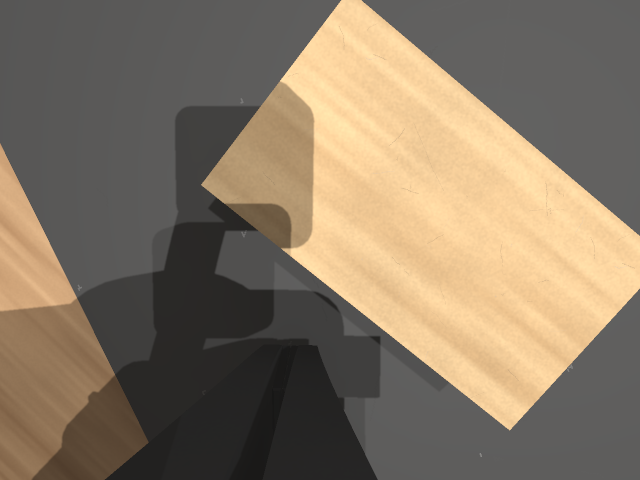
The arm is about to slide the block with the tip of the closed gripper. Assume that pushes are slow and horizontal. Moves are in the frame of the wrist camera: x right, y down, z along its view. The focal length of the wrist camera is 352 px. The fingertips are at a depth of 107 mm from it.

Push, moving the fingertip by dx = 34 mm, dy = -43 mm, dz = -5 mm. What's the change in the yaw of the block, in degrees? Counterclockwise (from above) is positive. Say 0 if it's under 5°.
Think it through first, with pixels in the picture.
The push goes from (291, 365) to (405, 222).
In the picture, it goes mostly up.
The center of mass is at (416, 219). Projected to the push's height, it's at (411, 219).
The push's line passes through the center of mass.
Pushing up, through the center of mass, slides it with almost no turn.
Answer: 0
